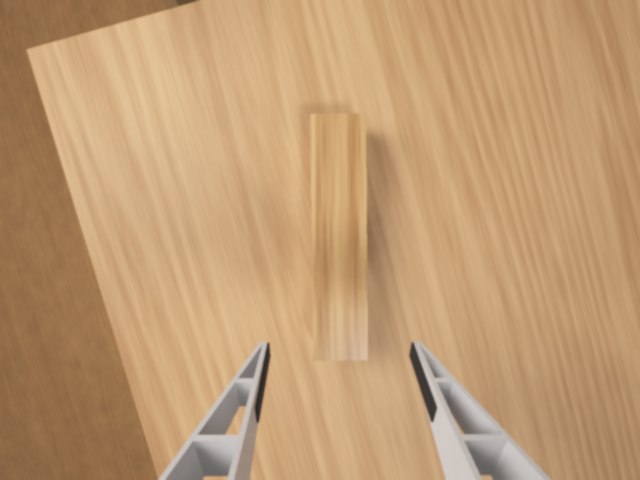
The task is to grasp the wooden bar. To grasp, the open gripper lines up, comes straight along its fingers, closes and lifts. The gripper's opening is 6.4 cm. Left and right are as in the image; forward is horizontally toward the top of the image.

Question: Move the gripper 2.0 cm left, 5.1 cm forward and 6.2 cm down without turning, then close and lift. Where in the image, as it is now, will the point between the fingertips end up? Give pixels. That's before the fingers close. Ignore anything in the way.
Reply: (302, 234)

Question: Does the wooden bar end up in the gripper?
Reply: No

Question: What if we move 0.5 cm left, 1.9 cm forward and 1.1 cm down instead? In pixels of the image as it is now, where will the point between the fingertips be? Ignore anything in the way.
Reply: (328, 301)
